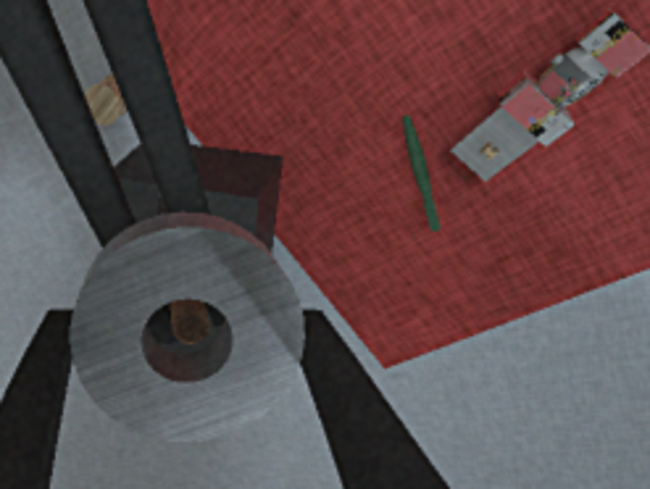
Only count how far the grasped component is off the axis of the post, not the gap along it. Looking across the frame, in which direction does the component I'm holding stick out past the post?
To the left.
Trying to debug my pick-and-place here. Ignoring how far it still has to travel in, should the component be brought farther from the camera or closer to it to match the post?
Farther
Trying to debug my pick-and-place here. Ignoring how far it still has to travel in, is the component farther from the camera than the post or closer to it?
Closer
